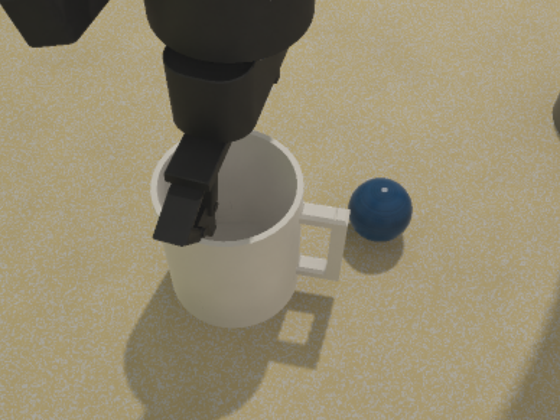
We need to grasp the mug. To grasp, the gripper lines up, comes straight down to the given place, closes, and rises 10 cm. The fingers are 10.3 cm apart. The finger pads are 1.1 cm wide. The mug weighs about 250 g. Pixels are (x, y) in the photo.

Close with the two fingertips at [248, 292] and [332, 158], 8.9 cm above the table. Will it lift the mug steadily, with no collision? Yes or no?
No
